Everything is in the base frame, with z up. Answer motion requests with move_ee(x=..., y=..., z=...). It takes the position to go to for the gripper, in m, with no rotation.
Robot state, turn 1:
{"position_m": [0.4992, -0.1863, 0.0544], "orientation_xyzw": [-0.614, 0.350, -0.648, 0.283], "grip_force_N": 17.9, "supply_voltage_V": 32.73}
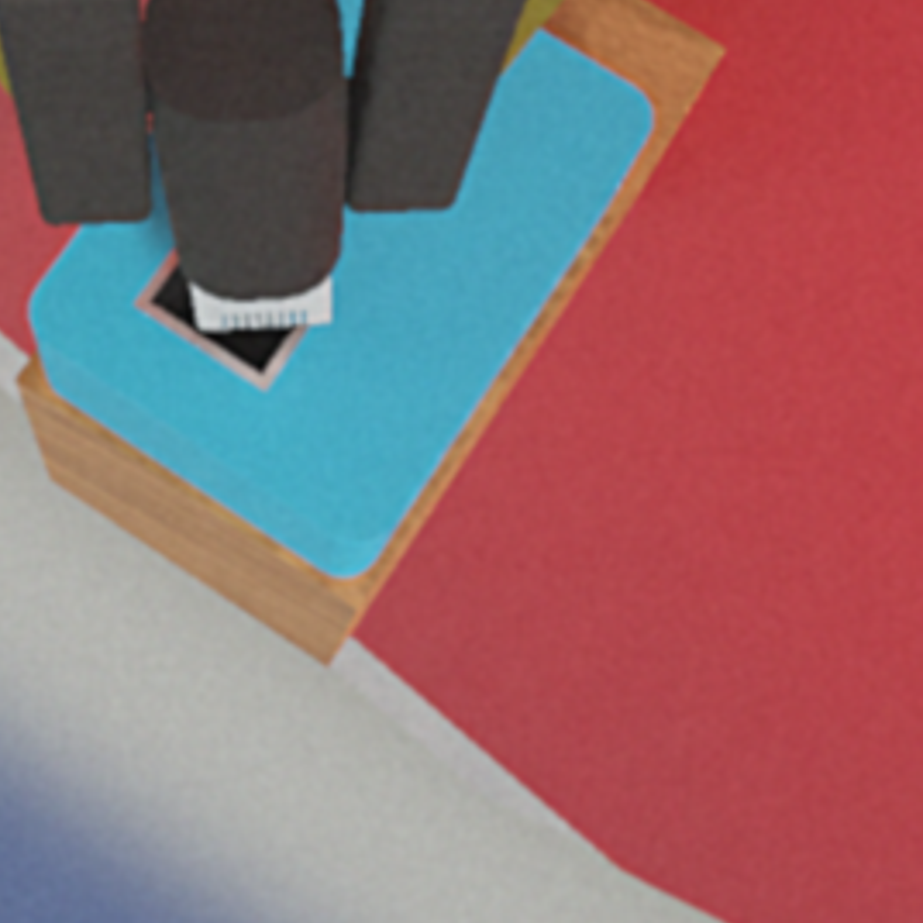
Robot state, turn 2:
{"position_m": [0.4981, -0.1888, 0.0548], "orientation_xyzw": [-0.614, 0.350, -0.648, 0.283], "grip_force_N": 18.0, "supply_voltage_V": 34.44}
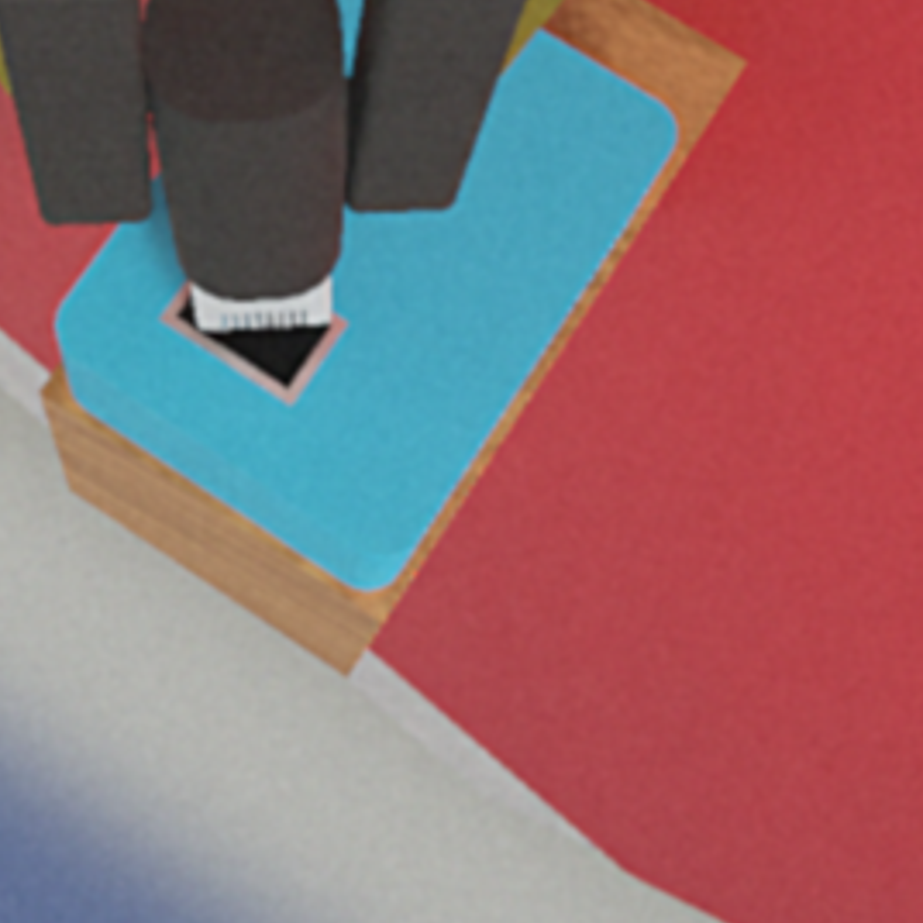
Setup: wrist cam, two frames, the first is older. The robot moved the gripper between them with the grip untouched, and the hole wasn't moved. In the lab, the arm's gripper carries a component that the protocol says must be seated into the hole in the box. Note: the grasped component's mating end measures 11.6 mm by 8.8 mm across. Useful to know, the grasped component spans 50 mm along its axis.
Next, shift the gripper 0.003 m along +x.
move_ee(x=0.5011, y=-0.1888, z=0.0548)
